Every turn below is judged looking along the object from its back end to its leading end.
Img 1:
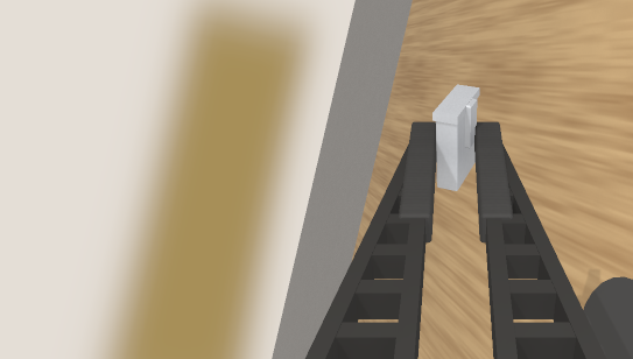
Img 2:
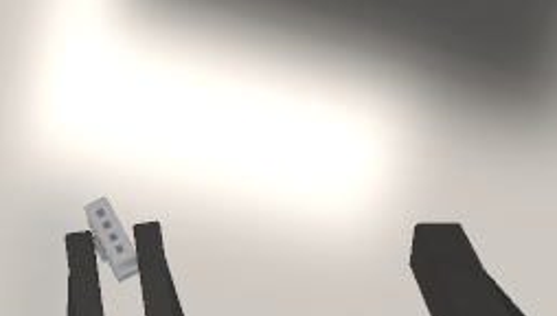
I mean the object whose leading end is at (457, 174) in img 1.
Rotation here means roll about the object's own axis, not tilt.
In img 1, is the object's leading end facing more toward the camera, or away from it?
Away
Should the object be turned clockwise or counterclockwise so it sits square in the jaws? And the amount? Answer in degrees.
20° counterclockwise
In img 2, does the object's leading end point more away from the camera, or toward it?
Toward
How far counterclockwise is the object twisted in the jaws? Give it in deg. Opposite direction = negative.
-20
